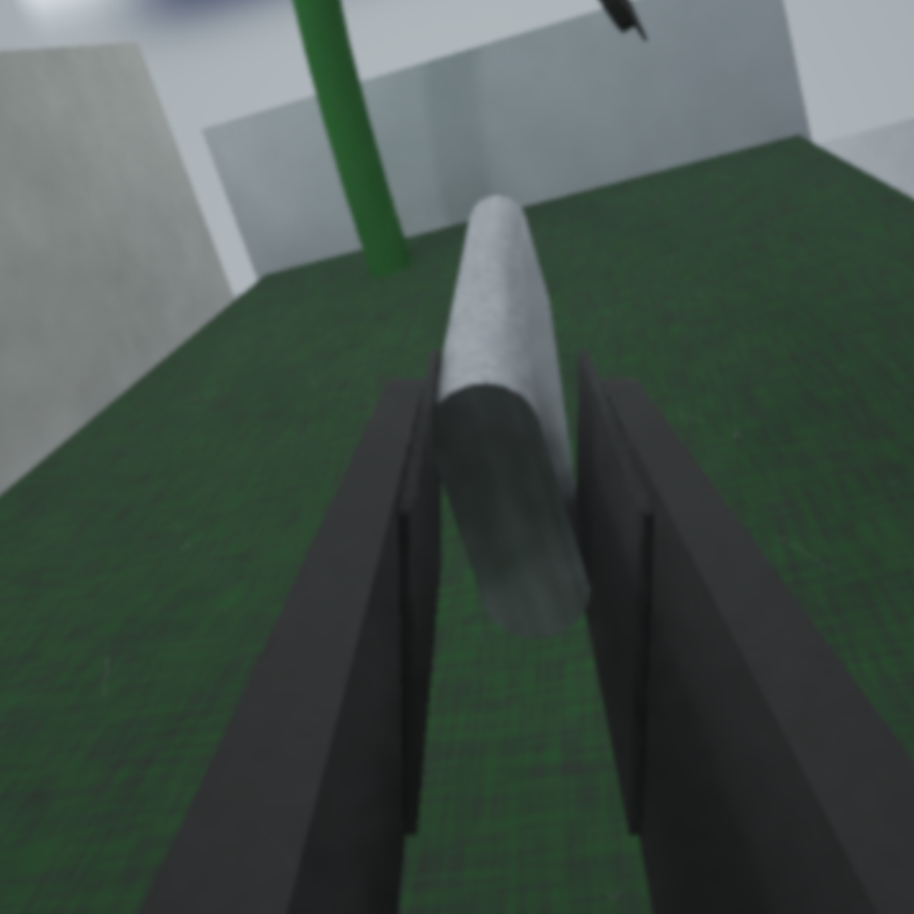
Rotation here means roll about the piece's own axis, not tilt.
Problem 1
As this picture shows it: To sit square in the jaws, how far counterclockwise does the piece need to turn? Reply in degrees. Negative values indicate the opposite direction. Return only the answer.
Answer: -16.4
